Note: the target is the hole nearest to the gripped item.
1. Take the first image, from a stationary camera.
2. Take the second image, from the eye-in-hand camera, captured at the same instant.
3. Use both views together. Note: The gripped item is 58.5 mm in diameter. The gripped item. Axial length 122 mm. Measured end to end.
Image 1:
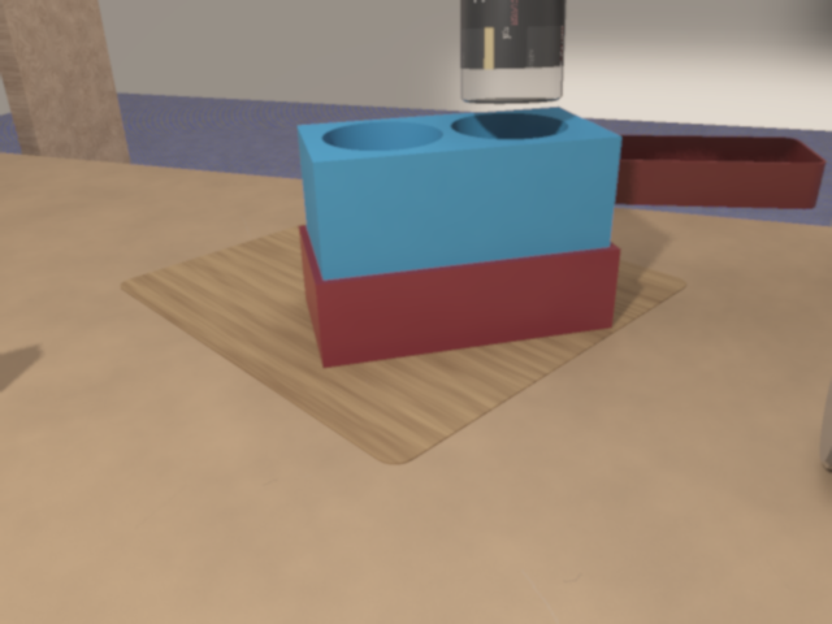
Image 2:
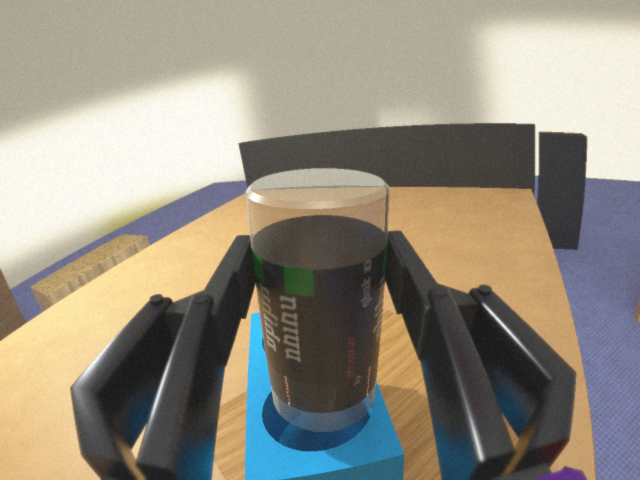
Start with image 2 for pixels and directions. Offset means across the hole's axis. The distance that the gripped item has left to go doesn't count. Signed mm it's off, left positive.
-5.8 mm
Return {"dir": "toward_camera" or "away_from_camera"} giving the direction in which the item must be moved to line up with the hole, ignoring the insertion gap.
{"dir": "away_from_camera"}
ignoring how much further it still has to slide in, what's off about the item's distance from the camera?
it's too close
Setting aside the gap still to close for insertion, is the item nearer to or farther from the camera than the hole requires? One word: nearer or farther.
nearer
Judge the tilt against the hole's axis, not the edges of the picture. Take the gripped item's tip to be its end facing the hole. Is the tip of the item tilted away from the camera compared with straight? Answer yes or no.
yes
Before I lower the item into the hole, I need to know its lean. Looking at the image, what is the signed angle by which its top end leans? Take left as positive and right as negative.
-7°
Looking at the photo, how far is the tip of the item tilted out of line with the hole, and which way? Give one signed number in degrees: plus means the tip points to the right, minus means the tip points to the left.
-7°
